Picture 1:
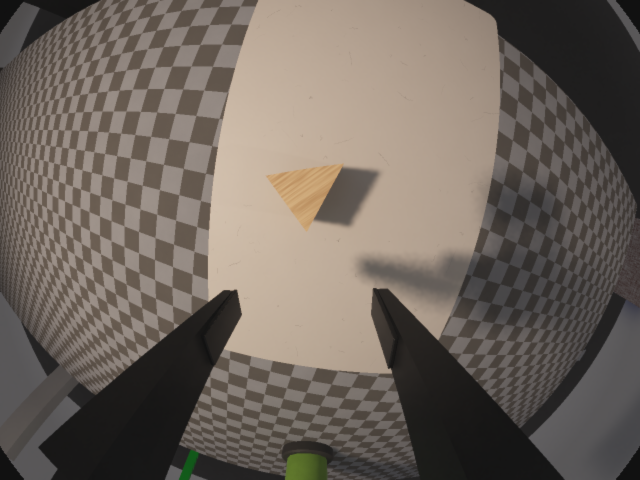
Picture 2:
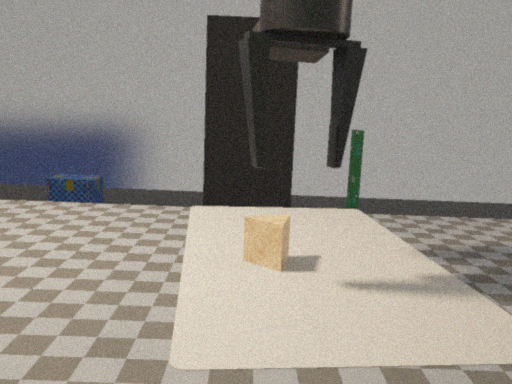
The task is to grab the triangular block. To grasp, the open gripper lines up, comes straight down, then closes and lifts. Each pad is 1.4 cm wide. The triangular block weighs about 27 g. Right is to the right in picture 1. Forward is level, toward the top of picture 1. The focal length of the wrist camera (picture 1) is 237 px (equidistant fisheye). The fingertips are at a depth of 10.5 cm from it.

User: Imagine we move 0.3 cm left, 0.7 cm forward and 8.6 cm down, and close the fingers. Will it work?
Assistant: No.

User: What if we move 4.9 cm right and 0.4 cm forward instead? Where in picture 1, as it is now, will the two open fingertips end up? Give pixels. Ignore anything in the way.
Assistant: [344, 298] and [463, 289]

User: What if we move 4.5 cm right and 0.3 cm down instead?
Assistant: [335, 301] and [453, 293]

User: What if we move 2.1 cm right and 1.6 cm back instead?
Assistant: [284, 332] and [407, 326]

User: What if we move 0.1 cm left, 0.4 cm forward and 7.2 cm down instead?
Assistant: [268, 249] and [351, 247]
